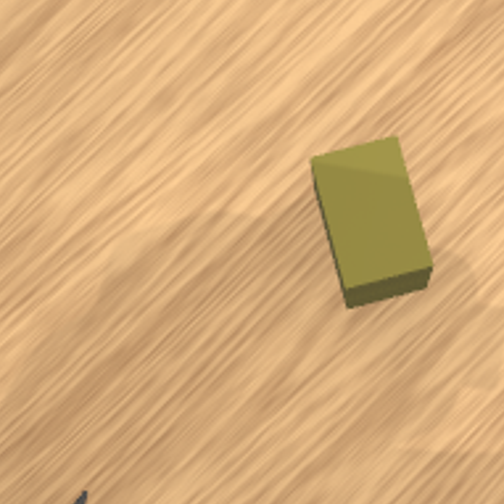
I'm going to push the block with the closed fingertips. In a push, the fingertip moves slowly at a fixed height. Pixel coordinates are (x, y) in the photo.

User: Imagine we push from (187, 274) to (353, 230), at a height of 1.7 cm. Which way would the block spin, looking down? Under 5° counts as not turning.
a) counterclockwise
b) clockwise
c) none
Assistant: c

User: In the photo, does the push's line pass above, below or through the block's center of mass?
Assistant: Through it
